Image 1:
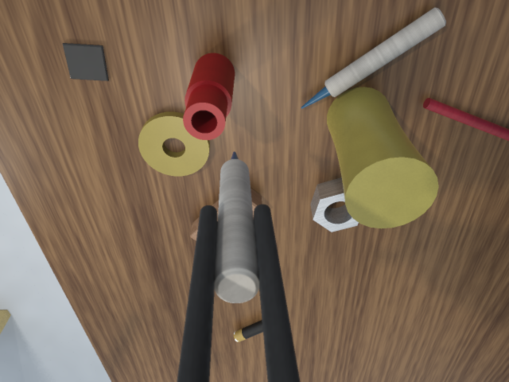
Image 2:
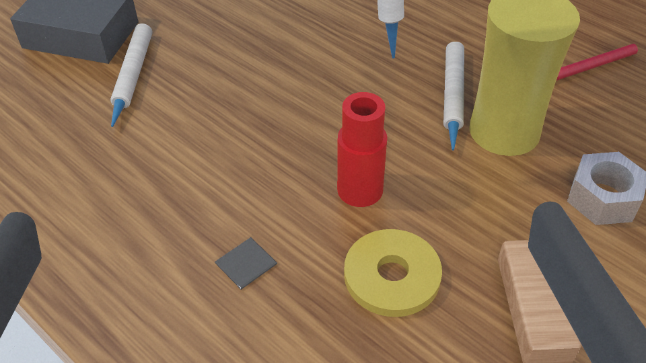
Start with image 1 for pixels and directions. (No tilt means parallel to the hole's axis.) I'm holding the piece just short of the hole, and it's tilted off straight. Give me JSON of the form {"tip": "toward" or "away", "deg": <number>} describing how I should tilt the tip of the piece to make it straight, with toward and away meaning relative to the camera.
{"tip": "toward", "deg": 11}
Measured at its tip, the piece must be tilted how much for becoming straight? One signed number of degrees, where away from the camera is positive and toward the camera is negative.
-11°
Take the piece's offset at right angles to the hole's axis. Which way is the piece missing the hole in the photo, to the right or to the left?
It's missing it to the right.
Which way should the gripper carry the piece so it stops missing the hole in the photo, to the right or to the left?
It should carry it to the left.
